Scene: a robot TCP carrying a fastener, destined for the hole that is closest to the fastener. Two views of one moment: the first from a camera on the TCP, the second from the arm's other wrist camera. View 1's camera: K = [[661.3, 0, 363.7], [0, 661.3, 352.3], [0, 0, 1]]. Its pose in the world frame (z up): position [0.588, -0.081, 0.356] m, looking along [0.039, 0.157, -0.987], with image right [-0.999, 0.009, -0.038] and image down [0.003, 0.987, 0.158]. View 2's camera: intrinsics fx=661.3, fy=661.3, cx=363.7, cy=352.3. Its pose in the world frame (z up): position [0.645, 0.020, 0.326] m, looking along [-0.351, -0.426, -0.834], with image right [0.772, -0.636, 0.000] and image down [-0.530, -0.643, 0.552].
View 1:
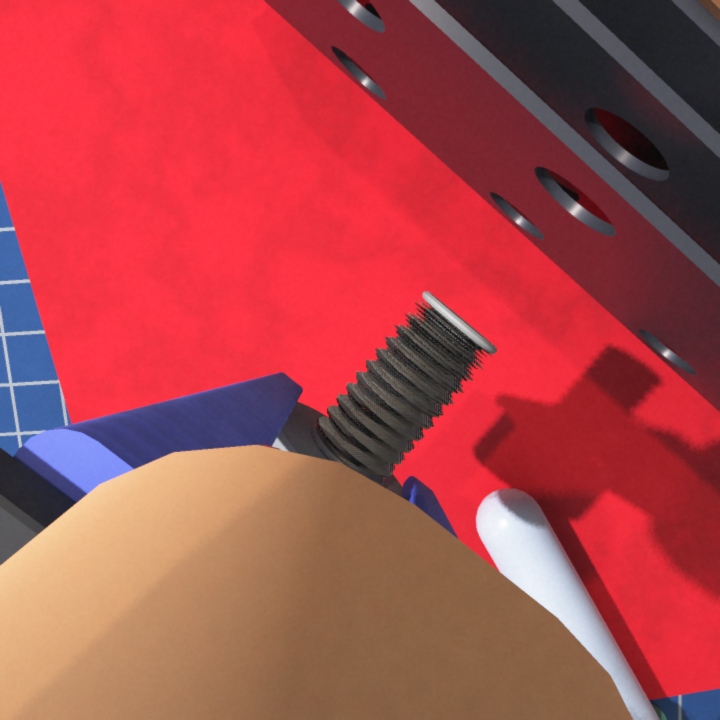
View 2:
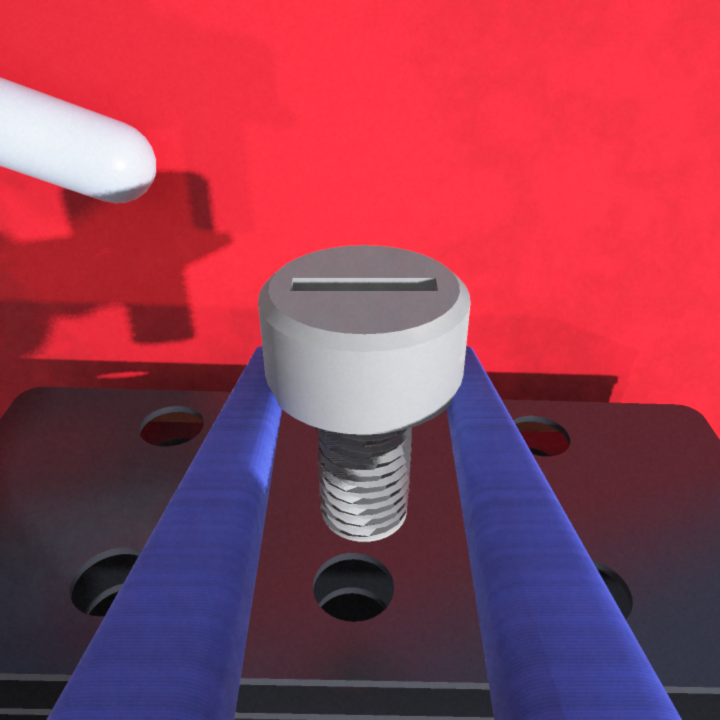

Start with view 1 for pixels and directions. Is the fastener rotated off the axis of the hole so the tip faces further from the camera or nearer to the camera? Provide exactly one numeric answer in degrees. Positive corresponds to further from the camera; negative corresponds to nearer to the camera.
-0.6

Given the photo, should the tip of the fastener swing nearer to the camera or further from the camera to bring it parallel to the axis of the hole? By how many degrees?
further, 0.6°

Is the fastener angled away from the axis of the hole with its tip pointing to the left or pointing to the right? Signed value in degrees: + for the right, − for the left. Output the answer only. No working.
-1.9

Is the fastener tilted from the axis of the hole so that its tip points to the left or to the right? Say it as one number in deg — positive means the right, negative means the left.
-1.9

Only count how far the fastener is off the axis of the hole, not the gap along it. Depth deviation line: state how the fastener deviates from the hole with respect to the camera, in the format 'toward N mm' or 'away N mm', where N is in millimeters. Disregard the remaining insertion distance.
toward 4.6 mm

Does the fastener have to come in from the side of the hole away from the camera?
No
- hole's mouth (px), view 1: [574, 201]
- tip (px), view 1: [462, 319]
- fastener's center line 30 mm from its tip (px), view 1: [369, 429]
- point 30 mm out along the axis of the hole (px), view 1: [474, 312]
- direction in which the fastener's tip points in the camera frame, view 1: [0.63, -0.76, -0.15]
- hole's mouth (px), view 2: [353, 585]
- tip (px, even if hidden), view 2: [364, 509]
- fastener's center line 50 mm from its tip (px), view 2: [364, 318]
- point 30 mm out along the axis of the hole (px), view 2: [357, 503]
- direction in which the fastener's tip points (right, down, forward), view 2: [0.00, 0.84, 0.55]
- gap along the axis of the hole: 32.7 mm
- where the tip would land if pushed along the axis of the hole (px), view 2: [359, 600]
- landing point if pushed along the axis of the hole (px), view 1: [574, 195]

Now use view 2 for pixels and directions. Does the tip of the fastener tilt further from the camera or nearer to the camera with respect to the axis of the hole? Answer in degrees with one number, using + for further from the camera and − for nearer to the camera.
-0.2
